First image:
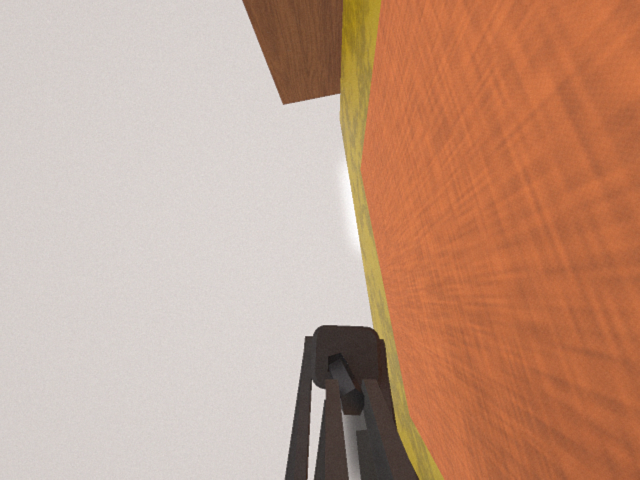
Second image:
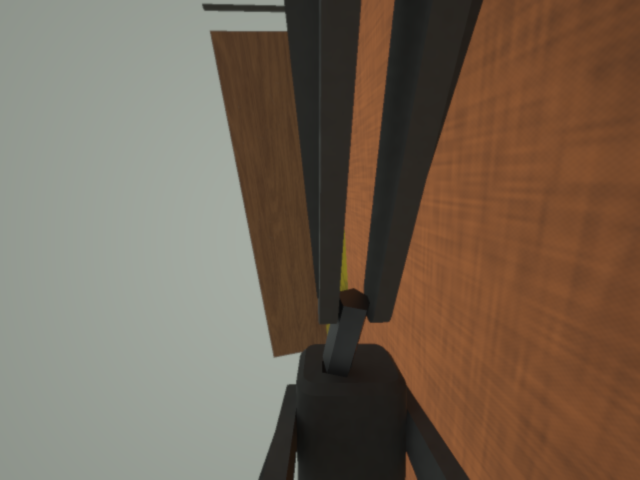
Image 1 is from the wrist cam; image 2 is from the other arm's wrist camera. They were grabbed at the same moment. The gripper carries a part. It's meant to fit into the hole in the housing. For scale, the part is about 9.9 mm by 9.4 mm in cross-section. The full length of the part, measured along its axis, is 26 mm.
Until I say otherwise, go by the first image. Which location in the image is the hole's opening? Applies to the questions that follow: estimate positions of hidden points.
[337, 364]

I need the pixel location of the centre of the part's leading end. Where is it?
[338, 369]

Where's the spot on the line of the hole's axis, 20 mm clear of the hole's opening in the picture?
[339, 366]

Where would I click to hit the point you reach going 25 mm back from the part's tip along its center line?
[353, 402]

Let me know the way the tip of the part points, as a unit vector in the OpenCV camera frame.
[-0.13, 0.06, 0.99]

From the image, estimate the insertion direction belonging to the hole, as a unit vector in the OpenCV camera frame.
[0.02, 0.42, 0.91]

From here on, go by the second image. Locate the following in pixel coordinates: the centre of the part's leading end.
[337, 363]

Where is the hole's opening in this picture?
[335, 366]

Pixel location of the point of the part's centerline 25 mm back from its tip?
[354, 300]

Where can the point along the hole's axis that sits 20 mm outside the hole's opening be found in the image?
[335, 306]

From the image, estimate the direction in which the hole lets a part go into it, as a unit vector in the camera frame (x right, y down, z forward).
[0.01, 1.00, 0.05]

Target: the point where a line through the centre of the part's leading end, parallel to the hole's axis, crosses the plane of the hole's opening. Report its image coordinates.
[337, 370]

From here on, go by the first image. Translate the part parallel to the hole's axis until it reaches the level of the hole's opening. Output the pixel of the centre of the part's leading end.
[338, 369]

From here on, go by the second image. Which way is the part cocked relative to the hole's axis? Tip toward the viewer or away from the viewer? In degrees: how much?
away, 20°

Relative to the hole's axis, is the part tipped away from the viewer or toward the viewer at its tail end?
toward

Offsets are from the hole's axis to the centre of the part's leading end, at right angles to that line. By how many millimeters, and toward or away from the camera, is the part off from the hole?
2.0 mm toward the camera.

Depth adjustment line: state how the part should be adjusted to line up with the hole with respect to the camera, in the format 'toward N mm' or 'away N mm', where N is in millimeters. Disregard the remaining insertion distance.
away 2.0 mm

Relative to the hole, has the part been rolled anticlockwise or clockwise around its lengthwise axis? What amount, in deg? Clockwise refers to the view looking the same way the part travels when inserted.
anticlockwise, 13°

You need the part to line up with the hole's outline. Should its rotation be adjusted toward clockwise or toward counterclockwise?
It should be adjusted toward clockwise.

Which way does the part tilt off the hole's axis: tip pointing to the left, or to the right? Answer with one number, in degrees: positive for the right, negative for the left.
-11

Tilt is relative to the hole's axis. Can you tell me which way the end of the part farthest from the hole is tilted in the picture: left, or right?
Right
